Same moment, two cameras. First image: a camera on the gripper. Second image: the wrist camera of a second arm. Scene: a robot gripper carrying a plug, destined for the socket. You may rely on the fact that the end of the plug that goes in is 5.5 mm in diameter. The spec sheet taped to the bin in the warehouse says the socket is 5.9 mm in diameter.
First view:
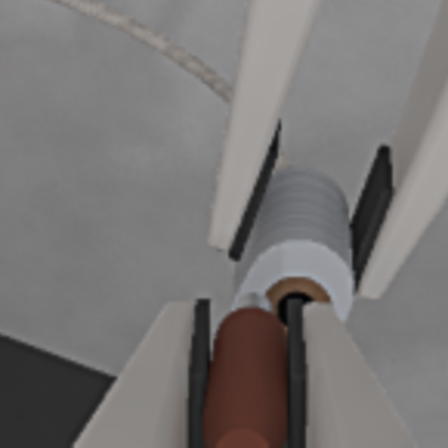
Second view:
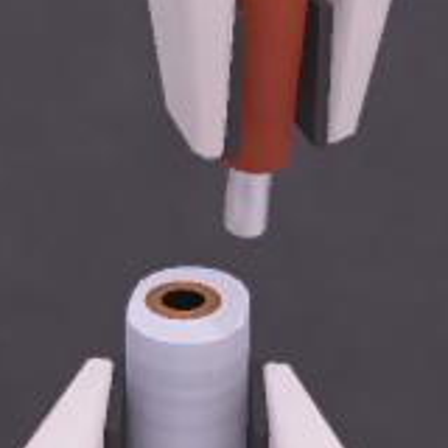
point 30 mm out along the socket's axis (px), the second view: (185, 74)
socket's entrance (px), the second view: (183, 300)

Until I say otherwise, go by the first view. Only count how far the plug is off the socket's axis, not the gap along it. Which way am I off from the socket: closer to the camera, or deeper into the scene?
Closer to the camera.

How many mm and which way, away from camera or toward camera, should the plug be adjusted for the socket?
7.1 mm away from the camera.
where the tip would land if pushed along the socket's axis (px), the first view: (255, 261)
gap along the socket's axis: 12.0 mm
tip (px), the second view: (244, 228)
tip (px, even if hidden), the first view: (253, 312)
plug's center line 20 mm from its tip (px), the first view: (248, 375)
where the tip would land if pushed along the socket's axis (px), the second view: (243, 320)

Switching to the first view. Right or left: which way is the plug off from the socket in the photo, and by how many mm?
Left, 5.9 mm

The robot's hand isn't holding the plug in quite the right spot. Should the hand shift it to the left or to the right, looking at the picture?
It should shift it to the right.
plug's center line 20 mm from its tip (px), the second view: (259, 87)
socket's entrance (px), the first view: (296, 310)

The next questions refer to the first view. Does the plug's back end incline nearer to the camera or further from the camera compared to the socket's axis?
nearer

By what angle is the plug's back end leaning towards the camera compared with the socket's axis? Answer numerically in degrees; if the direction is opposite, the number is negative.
+13
